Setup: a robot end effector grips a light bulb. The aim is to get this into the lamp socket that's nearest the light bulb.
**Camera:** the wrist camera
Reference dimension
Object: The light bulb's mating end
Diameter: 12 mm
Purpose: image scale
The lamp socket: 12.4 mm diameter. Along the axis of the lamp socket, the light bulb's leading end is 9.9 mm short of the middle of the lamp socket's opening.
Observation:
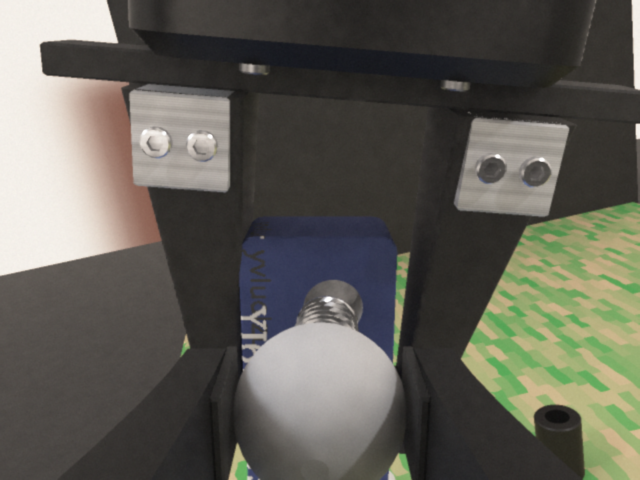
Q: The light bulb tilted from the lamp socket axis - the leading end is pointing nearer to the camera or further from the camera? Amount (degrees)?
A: 4 degrees nearer
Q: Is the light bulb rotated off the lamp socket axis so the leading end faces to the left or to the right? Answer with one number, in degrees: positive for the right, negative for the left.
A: 3
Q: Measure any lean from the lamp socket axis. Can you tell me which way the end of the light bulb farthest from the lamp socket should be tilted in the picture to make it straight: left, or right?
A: Right
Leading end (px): [327, 322]
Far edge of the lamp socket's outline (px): [334, 335]
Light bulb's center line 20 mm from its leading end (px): [322, 382]
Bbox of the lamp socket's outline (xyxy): [303, 280, 362, 334]
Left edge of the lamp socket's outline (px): [303, 309]
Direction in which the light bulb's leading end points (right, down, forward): [0.05, -0.33, 0.94]
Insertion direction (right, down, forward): [0.00, -0.27, 0.96]
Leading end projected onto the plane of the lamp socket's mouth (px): [326, 303]
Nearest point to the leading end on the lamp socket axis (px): [334, 327]
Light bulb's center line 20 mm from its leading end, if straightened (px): [328, 375]
